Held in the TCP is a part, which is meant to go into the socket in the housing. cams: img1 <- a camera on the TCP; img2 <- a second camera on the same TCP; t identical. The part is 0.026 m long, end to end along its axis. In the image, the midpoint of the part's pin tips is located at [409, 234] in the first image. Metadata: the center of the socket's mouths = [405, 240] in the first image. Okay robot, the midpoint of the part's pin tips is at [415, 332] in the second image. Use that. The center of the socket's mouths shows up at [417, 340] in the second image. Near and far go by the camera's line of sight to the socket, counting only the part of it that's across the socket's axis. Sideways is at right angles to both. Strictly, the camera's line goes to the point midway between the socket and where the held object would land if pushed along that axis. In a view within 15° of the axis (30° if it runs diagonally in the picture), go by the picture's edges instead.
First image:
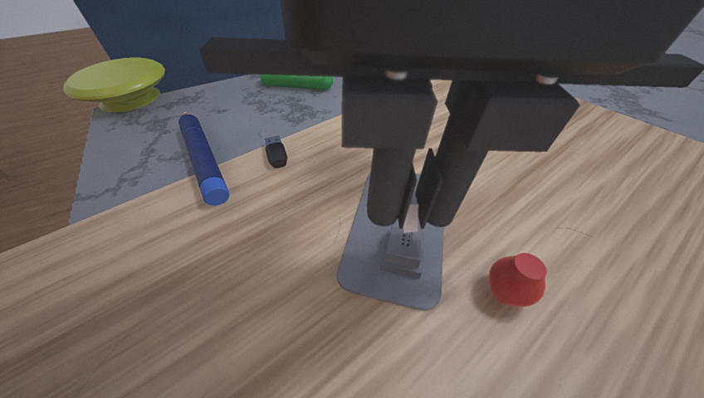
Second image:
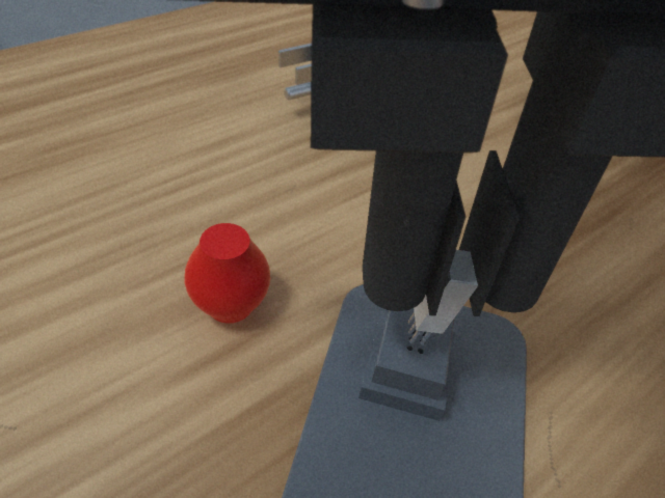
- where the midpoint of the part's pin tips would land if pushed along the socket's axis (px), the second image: [412, 342]
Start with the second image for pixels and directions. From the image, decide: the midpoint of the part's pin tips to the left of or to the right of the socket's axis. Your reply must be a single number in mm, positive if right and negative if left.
-1.0
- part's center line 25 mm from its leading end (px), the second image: [458, 268]
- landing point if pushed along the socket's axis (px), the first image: [408, 239]
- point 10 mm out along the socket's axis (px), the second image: [426, 316]
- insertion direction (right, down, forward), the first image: [0.01, 0.68, 0.73]
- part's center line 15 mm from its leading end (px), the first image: [409, 214]
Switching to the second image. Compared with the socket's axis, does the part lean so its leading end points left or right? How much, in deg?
left, 8°
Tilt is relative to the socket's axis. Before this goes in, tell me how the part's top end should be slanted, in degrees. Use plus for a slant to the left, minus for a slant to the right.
+8°
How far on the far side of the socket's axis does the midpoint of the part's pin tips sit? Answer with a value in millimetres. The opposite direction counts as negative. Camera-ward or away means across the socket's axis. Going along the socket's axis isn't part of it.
-1.0
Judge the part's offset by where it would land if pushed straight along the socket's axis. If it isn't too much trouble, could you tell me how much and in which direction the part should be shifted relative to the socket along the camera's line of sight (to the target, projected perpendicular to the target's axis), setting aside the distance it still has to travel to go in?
1.0 mm away from the camera
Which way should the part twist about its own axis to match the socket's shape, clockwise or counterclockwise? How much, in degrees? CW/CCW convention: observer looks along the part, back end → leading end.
clockwise, 15°
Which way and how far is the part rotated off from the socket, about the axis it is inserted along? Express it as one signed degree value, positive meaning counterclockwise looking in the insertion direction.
+15°
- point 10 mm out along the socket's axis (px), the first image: [408, 228]
